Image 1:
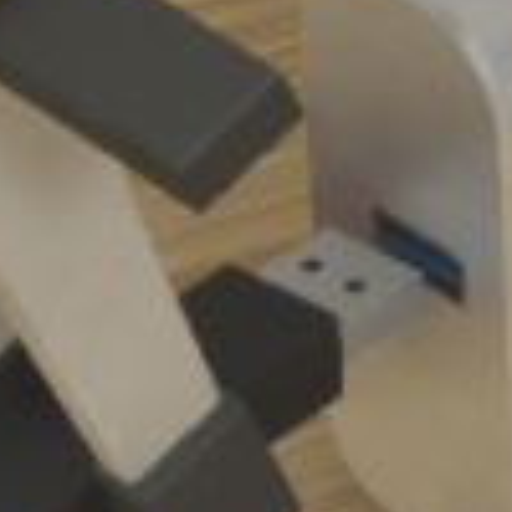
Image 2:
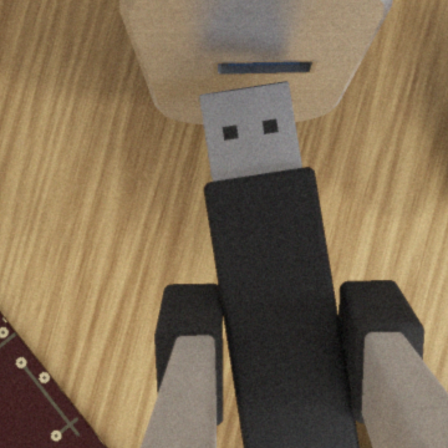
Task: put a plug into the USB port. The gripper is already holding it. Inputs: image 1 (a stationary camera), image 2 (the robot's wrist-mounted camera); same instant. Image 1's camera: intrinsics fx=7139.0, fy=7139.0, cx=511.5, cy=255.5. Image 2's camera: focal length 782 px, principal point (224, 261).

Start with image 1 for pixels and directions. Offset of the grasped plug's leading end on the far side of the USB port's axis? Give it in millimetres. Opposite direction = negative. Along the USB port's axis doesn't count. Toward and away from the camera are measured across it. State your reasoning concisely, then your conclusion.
Image 1: tip at (376, 267), USB port at (419, 257)
Image 2: tip at (243, 91), USB port at (264, 67)
Let g be the gap along the axis, d the offset away from image 1's camera, and s the offset downward in image 1
s ≈ -1.0 mm
In image 1 it looks 4.0 mm out along the axis: 0.86 g + 0.51 d = 4.0
In image 2 it looks -2.9 mm across the axis (right is positive): -0.78 d + 0.63 s = -2.9
Solving: g = 2.9 mm, d = 2.9 mm
Final answer: +2.9
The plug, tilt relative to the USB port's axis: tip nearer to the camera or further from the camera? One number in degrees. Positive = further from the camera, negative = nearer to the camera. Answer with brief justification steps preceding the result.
Tip at (376, 267)
30 mm back along its center line: (151, 419)
If it were straight, that would be at (120, 400)
The difference has a component of 15.9 px nearer to the camera
At about 5.32 px/mm, that's 15.9 / 5.32 = 3.0 mm
Its tail end leans asin(3.0 / 30) = 6° that way, so its tip points further from the camera
Final answer: +6
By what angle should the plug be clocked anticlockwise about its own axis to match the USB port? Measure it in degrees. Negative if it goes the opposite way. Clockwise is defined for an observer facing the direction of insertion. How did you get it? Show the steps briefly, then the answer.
Across its tip, its midline runs from (327, 244) to (424, 291)
Matched to the USB port, that would run from (327, 244) to (424, 291)
So it's rolled about 0°
Final answer: 0
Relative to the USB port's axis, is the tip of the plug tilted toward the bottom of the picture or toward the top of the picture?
Up
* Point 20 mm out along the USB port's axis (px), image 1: (250, 345)
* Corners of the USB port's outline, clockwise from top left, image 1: (374, 207), (462, 263), (464, 307), (376, 251)
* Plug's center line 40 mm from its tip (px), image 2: (290, 388)
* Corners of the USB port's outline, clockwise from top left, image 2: (217, 62), (313, 60), (309, 72), (218, 73)
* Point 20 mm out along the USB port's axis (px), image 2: (267, 217)
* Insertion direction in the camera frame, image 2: [-0.02, -1.00, 0.06]
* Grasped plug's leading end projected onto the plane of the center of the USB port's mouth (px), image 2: (242, 70)
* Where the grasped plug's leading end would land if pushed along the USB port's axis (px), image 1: (399, 255)
